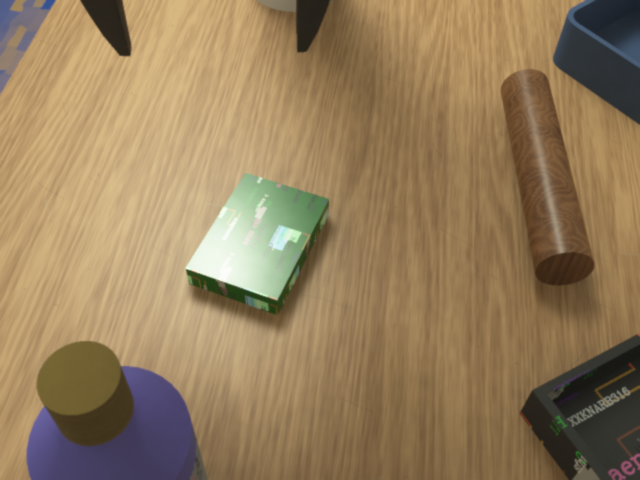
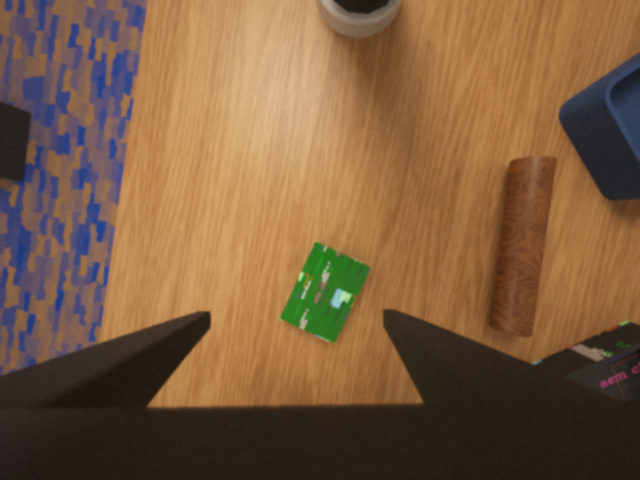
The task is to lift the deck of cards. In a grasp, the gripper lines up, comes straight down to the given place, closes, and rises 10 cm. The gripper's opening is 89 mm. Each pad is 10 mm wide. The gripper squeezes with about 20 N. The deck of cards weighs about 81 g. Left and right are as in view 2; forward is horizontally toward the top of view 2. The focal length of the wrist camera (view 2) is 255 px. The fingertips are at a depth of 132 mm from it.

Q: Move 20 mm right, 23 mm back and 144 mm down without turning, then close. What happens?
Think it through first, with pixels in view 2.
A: Open fingertips: (284, 289) and (366, 289)
Their height above the table: 4 mm
Way in: clear.
The fingers overlap it by 14 mm from their tips.
Width at the pads: 74 mm
Once gripped, the pads press on it about 25° from head-on.
Weight: about 81 g
Center of mass: (324, 291), 2 mm horizontally from the middle of where it's gripped
The pads can hold that.
Answer: It's held firmly, and lifts cleanly.
